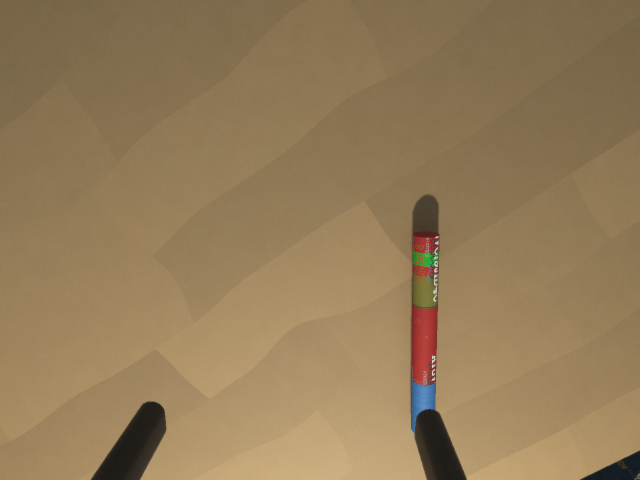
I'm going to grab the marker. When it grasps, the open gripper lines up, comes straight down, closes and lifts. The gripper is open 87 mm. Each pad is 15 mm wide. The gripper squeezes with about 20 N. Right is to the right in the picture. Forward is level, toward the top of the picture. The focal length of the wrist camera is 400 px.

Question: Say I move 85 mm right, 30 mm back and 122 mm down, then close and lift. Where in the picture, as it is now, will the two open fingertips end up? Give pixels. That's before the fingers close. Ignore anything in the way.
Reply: (369, 333) and (500, 336)

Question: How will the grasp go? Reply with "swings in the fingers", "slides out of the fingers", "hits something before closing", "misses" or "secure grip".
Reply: secure grip

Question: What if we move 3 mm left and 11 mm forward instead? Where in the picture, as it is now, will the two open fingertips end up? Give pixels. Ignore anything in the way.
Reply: (154, 389) and (407, 396)

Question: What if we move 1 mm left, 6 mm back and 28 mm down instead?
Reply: (192, 385) and (398, 391)

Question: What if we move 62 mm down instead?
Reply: (214, 333) and (387, 338)

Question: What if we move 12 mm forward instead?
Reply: (163, 386) and (416, 393)

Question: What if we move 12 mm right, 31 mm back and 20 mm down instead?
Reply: (222, 448) and (429, 454)

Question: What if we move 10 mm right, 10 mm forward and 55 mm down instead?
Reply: (229, 321) and (411, 326)

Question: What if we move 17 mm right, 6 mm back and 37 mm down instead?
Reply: (238, 373) and (434, 379)
